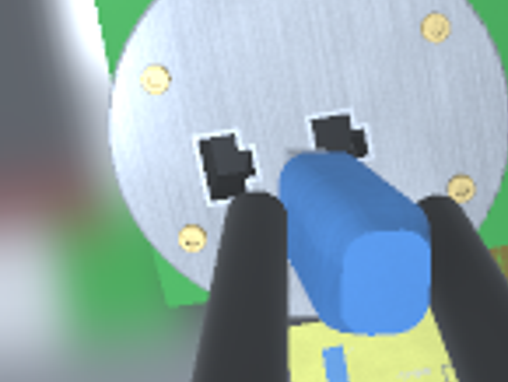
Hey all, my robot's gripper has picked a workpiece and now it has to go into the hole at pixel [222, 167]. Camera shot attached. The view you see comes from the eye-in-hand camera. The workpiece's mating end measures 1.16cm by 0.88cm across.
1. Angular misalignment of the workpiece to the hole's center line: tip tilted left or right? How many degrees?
left, 8°
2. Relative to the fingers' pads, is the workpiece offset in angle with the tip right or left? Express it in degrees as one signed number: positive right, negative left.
-9
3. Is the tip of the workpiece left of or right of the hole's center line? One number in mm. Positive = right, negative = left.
14.0
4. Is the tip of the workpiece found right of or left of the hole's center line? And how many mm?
right, 14.0 mm
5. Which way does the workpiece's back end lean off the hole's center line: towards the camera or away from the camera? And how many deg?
towards, 7°
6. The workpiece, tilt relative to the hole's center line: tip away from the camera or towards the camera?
away
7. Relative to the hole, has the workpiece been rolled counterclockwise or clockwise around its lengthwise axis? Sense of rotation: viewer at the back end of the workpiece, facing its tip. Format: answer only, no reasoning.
clockwise
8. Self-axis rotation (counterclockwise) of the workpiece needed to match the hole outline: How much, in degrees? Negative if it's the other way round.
13
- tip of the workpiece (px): (303, 182)
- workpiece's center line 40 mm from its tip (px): (364, 257)
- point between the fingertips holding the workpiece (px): (346, 225)
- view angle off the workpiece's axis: 16°
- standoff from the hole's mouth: 10.3 mm
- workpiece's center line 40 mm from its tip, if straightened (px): (310, 290)
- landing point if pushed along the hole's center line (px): (302, 164)
